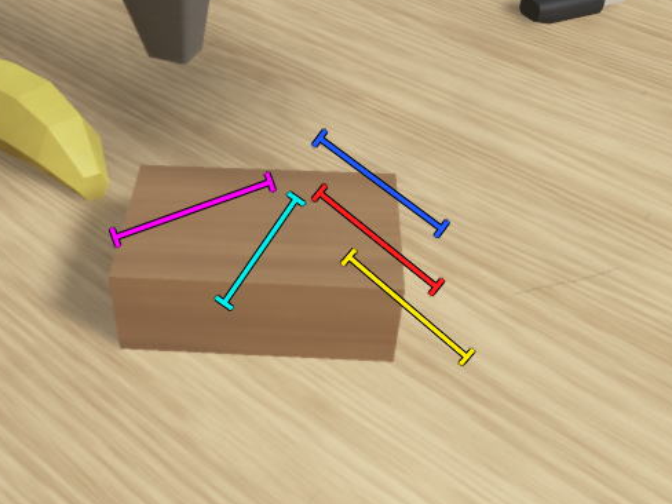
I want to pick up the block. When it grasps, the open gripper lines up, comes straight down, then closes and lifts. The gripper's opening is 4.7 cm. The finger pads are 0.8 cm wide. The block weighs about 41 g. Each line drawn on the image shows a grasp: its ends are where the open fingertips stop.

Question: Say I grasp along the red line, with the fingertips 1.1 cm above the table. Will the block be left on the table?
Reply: Yes.
